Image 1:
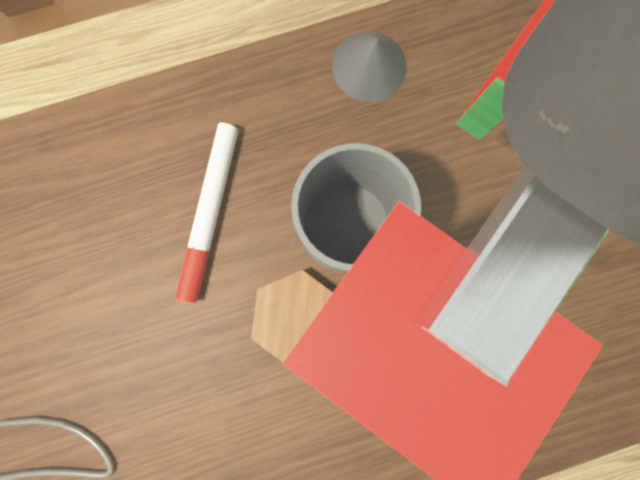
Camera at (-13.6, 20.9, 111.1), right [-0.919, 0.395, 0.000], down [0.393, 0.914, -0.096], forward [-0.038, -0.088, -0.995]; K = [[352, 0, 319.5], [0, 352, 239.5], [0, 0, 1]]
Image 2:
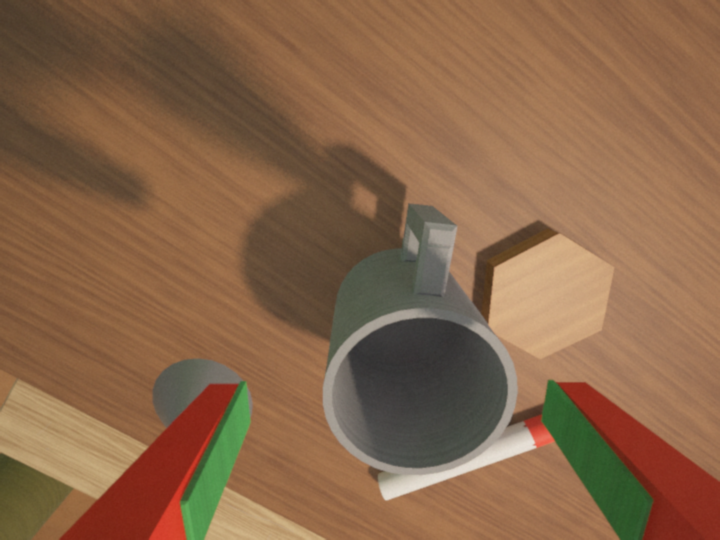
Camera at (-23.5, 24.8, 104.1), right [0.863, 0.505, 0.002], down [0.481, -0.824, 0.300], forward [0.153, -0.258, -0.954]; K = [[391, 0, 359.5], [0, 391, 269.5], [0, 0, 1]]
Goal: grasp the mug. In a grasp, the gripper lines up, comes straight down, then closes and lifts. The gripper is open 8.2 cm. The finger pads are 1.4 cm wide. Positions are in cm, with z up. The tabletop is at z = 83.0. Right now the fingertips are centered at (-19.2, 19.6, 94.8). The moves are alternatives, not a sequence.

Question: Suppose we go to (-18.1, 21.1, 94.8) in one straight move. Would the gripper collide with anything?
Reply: No.

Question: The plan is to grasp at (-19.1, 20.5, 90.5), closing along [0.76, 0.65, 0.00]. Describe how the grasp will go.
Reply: It slips out as the fingers close.

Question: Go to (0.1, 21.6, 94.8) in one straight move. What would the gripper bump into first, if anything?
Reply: Nothing

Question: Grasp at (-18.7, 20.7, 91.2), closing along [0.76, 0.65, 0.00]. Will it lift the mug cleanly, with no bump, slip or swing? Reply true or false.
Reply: false

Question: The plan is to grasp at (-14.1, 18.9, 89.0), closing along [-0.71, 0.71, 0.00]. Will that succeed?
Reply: No.

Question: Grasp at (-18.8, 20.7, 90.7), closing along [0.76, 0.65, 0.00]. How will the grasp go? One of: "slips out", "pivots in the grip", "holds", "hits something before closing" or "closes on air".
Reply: slips out

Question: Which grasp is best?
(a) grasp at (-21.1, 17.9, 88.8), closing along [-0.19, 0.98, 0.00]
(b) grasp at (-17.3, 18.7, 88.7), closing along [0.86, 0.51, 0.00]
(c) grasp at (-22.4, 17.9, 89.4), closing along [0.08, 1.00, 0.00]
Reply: (b)

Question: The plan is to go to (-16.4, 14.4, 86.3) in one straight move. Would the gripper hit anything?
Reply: Yes

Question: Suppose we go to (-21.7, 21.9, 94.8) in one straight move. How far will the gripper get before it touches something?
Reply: All the way
